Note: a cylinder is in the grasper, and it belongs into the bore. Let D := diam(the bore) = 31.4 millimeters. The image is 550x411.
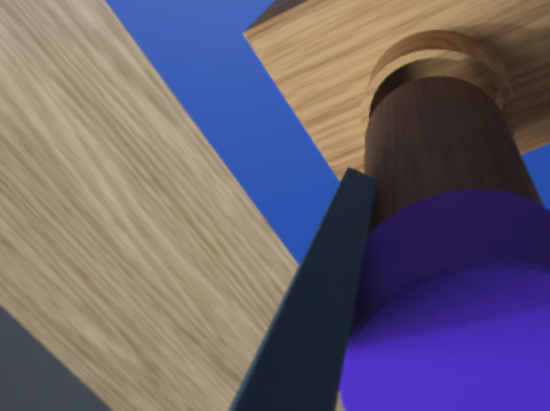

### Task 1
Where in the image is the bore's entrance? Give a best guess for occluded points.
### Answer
[437, 121]
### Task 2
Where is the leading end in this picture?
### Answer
[436, 141]
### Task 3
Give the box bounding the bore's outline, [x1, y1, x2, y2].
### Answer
[369, 57, 507, 179]
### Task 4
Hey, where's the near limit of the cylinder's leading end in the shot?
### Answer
[441, 76]
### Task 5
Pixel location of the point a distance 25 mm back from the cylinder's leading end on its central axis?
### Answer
[450, 211]
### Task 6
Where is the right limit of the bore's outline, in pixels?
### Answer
[506, 127]
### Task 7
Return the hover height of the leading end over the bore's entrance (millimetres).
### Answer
9.2
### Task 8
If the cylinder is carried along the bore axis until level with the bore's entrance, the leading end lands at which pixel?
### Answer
[438, 120]
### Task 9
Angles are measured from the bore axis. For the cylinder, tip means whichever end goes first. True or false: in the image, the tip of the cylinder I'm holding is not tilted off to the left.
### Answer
False
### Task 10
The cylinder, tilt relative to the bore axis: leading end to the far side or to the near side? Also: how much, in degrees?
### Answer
3° to the far side
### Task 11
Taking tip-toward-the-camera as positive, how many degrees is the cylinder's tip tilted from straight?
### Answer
-3 degrees
